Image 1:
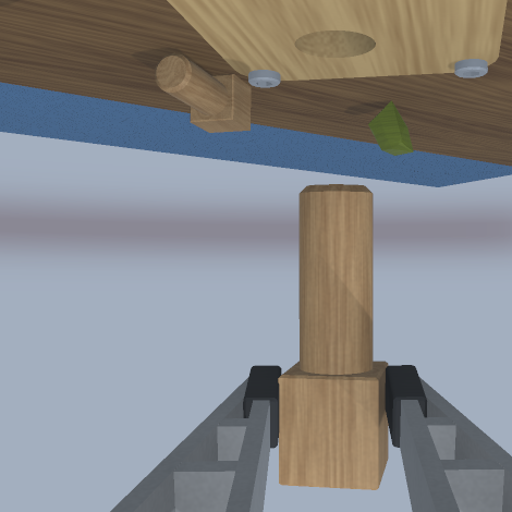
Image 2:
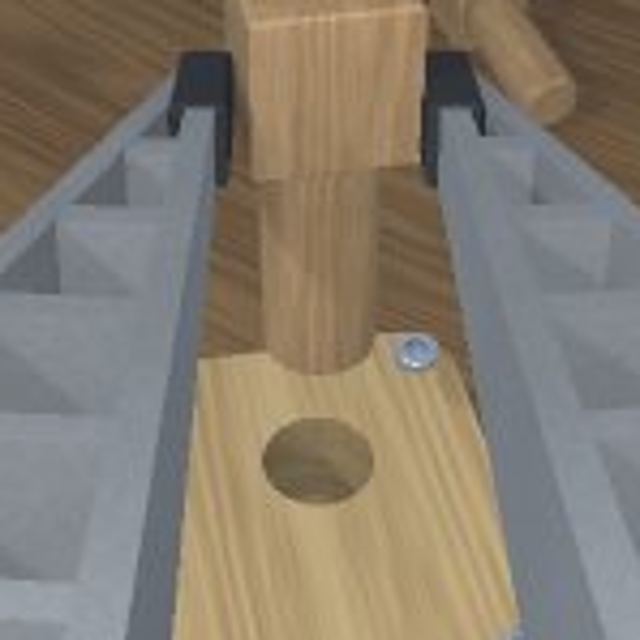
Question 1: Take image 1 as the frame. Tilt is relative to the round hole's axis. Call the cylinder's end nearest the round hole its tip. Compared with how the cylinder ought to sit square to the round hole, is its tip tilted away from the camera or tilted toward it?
Toward it

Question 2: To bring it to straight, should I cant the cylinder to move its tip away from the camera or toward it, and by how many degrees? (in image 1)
Tip away from the camera, 5°

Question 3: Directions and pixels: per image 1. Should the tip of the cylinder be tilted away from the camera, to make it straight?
Yes
